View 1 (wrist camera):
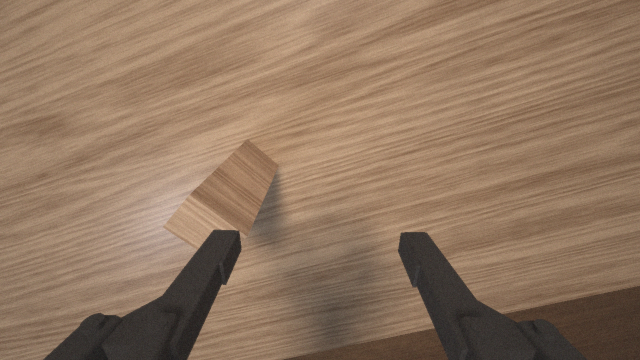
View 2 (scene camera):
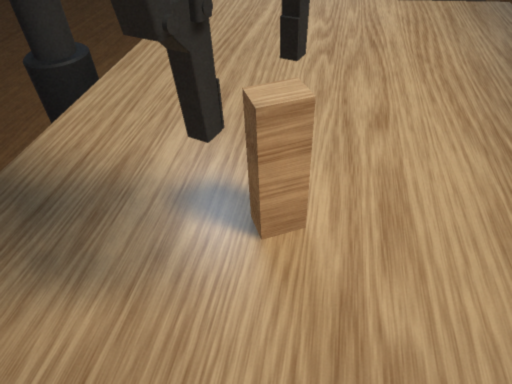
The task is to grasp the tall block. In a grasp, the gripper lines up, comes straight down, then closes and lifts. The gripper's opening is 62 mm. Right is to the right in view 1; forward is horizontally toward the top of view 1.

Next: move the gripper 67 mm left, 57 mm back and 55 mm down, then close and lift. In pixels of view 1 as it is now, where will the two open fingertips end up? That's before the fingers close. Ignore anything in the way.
[174, 259] and [266, 261]

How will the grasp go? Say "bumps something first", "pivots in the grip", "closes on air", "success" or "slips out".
closes on air

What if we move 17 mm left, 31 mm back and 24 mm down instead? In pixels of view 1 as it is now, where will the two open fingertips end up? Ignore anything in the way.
[229, 261] and [347, 262]

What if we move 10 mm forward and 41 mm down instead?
[260, 175] and [380, 177]

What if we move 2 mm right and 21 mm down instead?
[257, 212] and [390, 214]

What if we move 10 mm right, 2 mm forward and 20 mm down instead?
[275, 209] and [410, 211]

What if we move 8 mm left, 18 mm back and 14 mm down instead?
[235, 254] and [368, 255]

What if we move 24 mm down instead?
[255, 209] and [385, 210]

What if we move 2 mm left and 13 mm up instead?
[225, 262] and [404, 264]

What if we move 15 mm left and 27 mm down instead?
[226, 206] and [353, 207]
